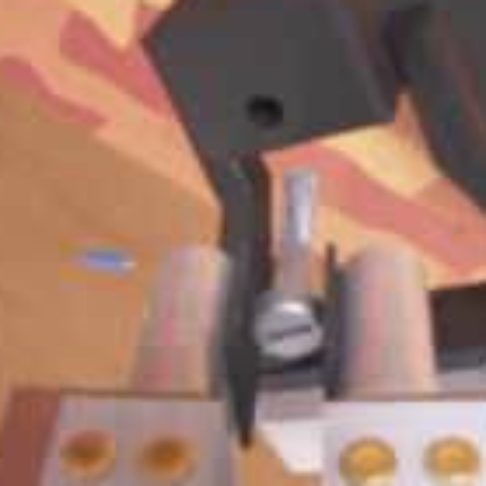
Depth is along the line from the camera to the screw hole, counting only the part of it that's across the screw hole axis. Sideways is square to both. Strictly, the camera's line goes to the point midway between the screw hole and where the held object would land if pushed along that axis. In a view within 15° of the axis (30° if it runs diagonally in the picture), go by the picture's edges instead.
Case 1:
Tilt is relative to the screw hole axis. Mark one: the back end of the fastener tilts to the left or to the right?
right

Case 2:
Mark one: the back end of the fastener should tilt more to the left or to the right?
left

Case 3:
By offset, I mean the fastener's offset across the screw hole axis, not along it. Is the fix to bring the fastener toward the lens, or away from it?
Toward the lens, 7.0 mm.

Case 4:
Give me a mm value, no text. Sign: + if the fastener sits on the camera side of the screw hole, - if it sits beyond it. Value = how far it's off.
-7.0

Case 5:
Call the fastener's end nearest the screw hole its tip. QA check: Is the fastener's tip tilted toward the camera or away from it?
The tip is tilted 4° away from the camera.

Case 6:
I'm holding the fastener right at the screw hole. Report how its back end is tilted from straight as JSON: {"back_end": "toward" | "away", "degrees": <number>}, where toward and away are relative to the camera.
{"back_end": "toward", "degrees": 4}

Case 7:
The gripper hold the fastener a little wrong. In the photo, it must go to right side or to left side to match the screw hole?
Left side

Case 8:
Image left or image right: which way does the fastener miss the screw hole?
Image right

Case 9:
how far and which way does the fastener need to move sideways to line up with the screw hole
9.2 mm left
